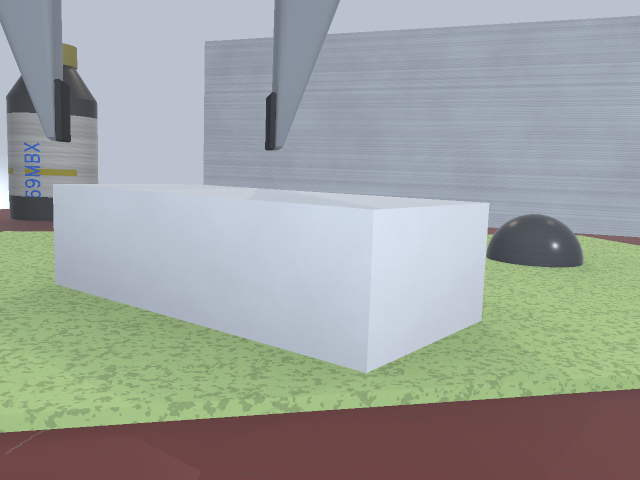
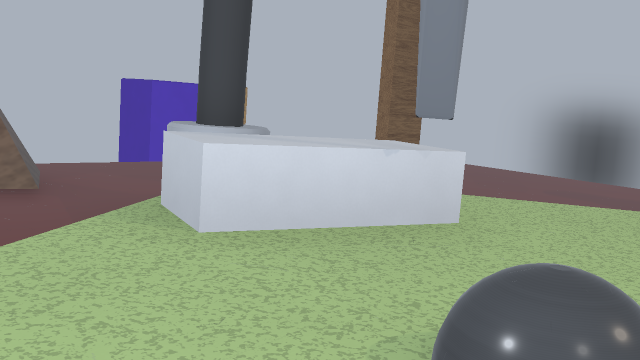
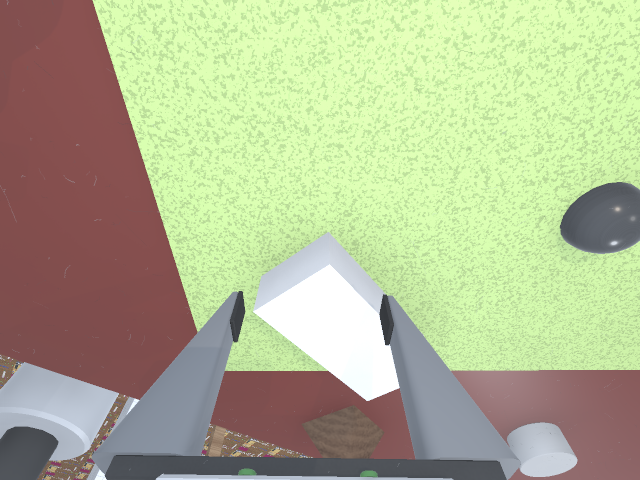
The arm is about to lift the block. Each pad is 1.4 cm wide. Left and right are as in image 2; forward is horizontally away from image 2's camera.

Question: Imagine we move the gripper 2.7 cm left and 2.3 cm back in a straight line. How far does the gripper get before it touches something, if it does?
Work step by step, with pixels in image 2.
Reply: Path of the gripper's tip: (436, 117) to (381, 114)
Height above the table: 4.4 cm to 4.4 cm
Nothing is in the way.
Answer: All the way
